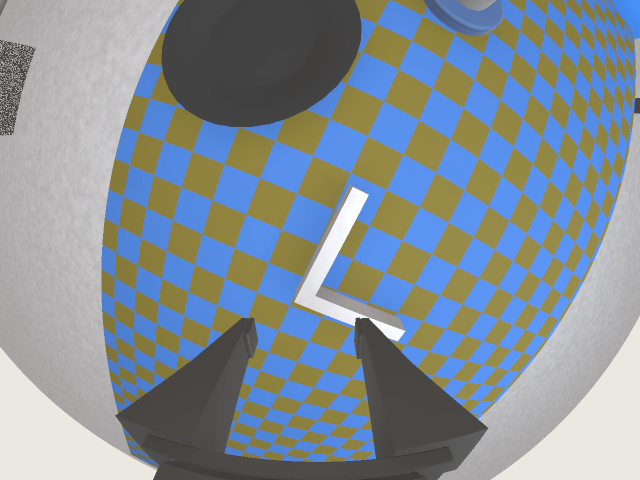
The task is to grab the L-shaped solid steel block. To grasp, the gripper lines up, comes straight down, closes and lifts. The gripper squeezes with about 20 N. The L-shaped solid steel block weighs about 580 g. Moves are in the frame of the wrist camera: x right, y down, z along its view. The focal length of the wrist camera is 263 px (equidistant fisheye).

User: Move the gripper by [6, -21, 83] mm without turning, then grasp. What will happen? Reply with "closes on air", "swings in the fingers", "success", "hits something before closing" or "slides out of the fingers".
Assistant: closes on air
